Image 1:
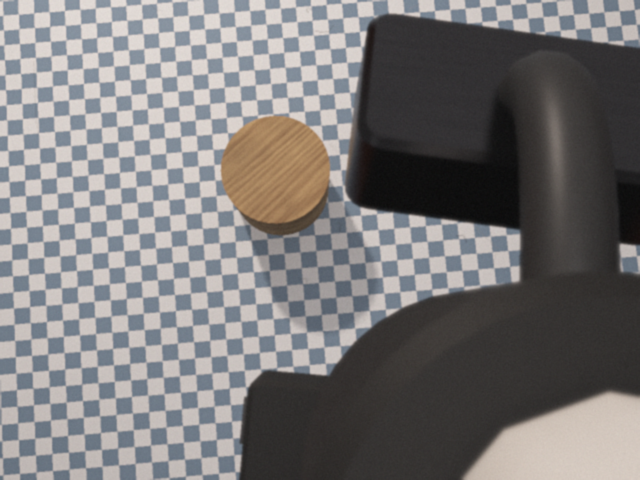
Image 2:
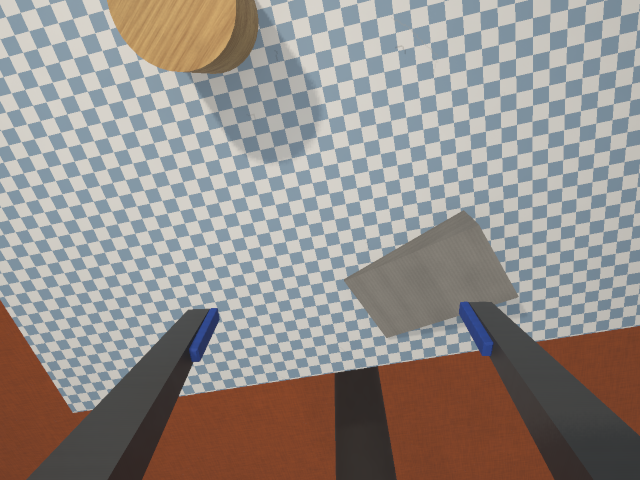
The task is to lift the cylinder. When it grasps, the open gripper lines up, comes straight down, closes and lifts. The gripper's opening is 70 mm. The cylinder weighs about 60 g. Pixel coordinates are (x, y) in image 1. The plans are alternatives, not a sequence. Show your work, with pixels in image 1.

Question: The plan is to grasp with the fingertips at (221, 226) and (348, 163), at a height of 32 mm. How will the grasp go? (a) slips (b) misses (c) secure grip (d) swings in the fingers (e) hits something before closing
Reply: Way in: clear.
The fingers overlap it by 18 mm from their tips.
Width at the pads: 47 mm
Once gripped, the pads press on it about 20° from head-on.
Weight: about 60 g
Center of mass: (278, 179), 10 mm horizontally from the middle of where it's gripped
The pads can hold that.
Answer: c

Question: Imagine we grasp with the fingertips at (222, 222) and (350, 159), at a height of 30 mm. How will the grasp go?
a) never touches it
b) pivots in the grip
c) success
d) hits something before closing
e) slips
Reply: Way in: clear.
The fingers overlap it by 19 mm from their tips.
Width at the pads: 48 mm
Once gripped, the pads press on it about 15° from head-on.
Weight: about 60 g
Center of mass: (278, 179), 8 mm horizontally from the middle of where it's gripped
The pads can hold that.
Answer: c

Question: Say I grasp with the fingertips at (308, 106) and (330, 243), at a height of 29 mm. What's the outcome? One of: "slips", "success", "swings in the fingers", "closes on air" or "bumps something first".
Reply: Way in: clear.
The fingers overlap it by 21 mm from their tips.
They meet a corner or a slope.
That's too steep for friction to hold.
Answer: slips

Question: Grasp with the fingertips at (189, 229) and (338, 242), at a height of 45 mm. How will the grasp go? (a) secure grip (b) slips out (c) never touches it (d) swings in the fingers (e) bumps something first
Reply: Way in: clear.
Between the pads: nothing. They close 4 mm to the side of it.
Answer: c

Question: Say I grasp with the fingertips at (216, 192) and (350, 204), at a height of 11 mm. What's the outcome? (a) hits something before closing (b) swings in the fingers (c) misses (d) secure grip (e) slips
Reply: Way in: clear.
The fingers overlap it by 38 mm from their tips.
Width at the pads: 49 mm
Once gripped, the pads press on it about 15° from head-on.
Weight: about 60 g
Center of mass: (278, 179), 7 mm horizontally from the middle of where it's gripped
The pads can hold that.
Answer: d

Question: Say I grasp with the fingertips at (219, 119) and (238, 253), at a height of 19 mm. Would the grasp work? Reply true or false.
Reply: Way in: clear.
The fingers overlap it by 30 mm from their tips.
They meet a corner or a slope.
That's too steep for friction to hold.
Answer: false
